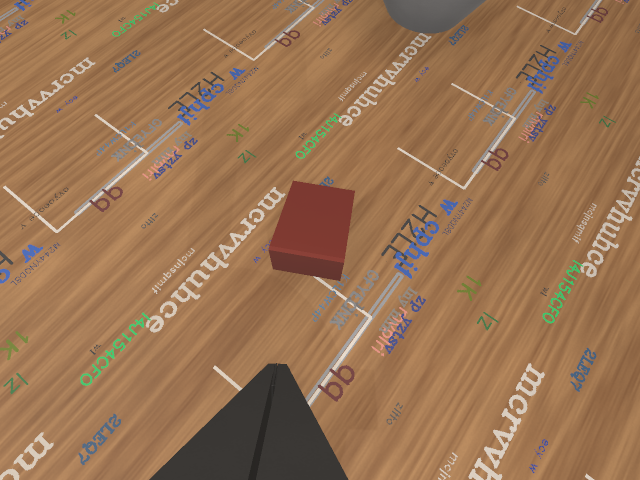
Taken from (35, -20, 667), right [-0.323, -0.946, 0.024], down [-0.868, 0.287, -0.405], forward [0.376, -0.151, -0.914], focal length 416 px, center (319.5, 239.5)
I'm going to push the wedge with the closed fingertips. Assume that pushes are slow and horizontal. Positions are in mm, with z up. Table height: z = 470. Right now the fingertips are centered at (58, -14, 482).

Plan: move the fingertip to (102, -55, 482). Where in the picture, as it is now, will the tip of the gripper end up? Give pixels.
(334, 253)

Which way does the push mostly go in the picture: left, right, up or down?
up

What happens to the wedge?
It slides, and turns counterclockwise by about 20° (seen from above).

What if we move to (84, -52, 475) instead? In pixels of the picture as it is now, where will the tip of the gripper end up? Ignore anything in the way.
(341, 295)
